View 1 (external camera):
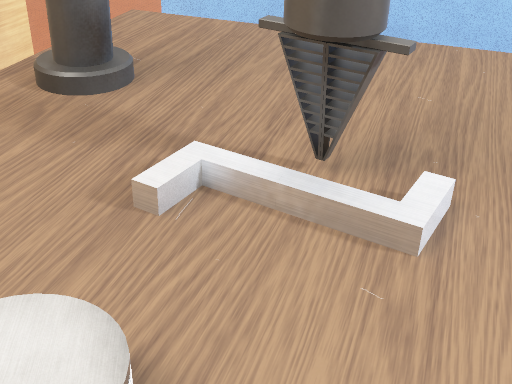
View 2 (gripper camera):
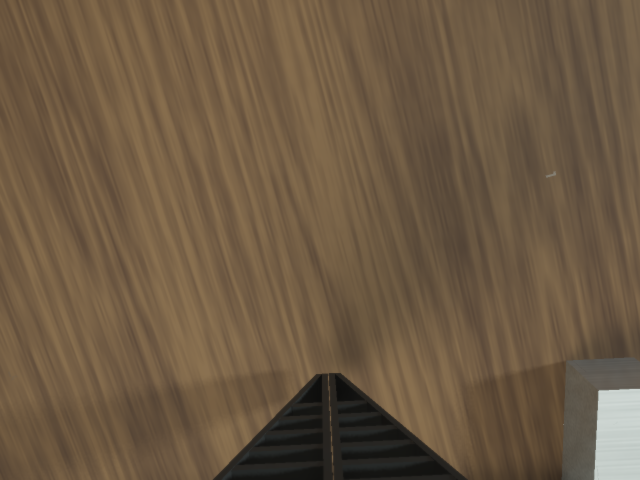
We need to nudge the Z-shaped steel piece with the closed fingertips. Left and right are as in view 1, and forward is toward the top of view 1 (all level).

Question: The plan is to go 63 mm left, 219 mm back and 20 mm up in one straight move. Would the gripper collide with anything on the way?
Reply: Yes
